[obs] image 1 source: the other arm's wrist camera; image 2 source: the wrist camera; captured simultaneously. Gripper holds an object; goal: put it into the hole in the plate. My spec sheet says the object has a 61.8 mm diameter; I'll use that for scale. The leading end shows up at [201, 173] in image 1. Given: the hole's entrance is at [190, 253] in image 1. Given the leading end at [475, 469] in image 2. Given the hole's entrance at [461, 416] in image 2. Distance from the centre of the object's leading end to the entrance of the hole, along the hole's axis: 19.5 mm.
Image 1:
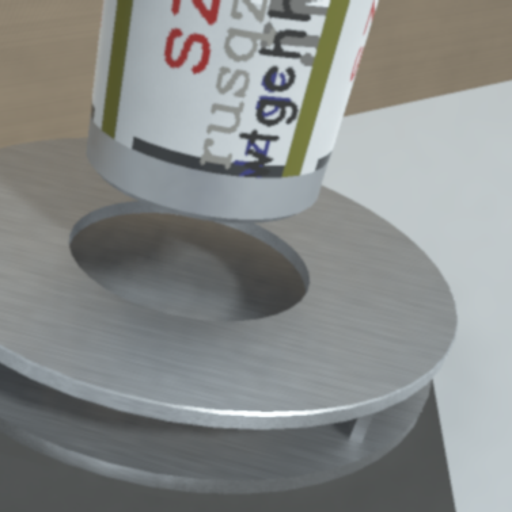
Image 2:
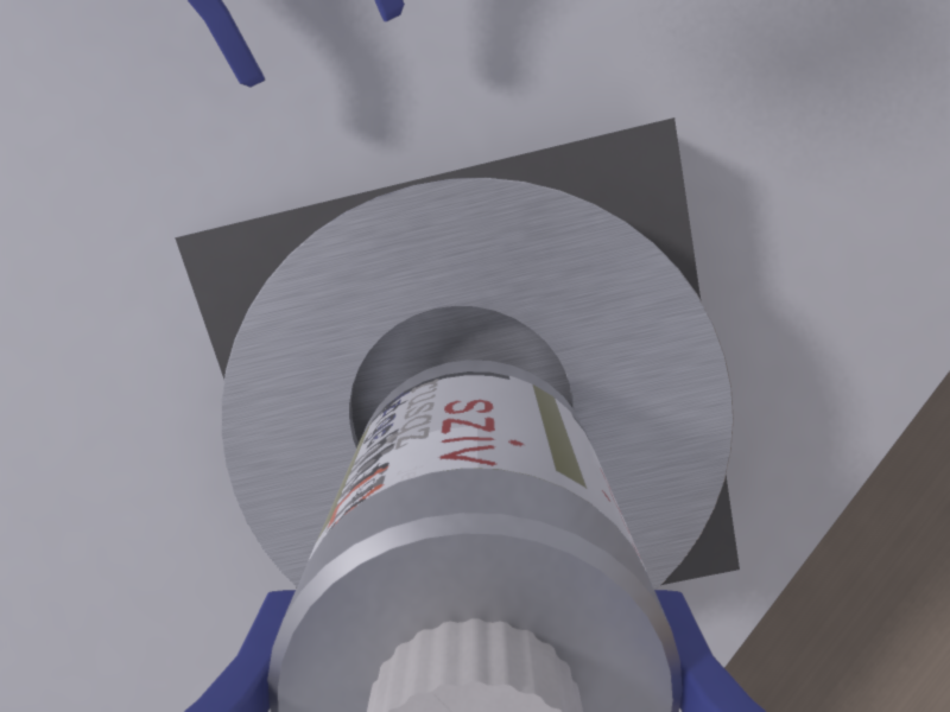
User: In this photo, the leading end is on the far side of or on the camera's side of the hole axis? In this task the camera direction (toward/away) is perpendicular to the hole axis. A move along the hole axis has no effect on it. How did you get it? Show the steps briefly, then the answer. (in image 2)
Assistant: Image 2: leading end at [475, 469], hole at [461, 416]
Image 1: leading end at [201, 173], hole at [190, 253]
Let g be the gap along the axis, d the offset away from image 2's camera, and s the offset to the right in image 2
s ≈ 4.1 mm
In image 2 it looks 13.9 mm out along the axis: 0.35 g + 0.94 d - 0.03 s = 13.9
In image 1 it looks 21.3 mm out along the axis: 0.89 g + 0.43 d + 0.15 s = 21.3
Solving: g = 19.6 mm, d = 7.6 mm
Answer: far side
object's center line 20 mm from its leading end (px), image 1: [217, 98]
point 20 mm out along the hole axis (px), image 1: [204, 184]
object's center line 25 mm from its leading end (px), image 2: [475, 516]
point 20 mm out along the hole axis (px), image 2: [460, 443]
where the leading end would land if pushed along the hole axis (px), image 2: [475, 441]
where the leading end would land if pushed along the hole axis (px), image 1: [188, 238]
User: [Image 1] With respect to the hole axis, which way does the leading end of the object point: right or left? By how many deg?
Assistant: 0 degrees
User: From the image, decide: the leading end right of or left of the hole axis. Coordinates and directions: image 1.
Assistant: left
